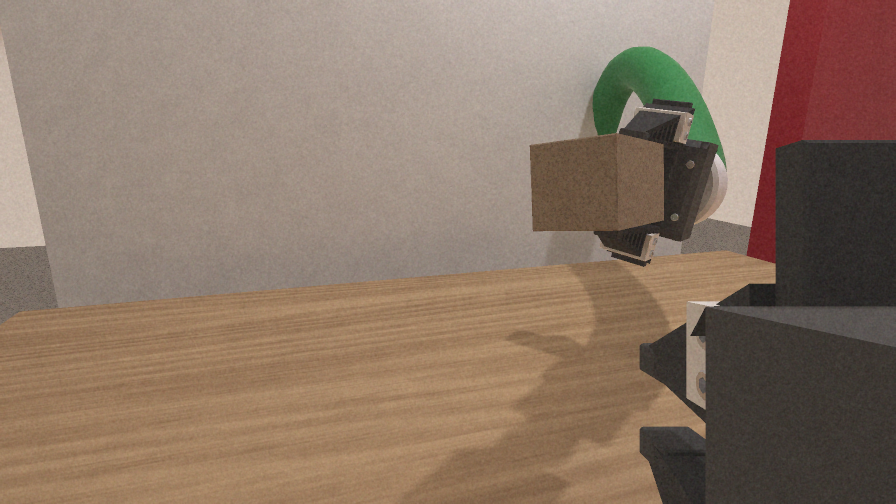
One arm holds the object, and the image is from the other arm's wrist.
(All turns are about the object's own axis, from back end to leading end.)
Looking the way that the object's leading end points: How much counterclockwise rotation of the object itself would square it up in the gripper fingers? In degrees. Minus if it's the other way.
15.8
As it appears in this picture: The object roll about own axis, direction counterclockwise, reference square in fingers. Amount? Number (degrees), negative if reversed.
15.8
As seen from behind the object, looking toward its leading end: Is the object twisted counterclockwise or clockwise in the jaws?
clockwise
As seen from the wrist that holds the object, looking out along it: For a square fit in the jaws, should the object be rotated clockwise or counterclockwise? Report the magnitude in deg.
counterclockwise, 15.8°
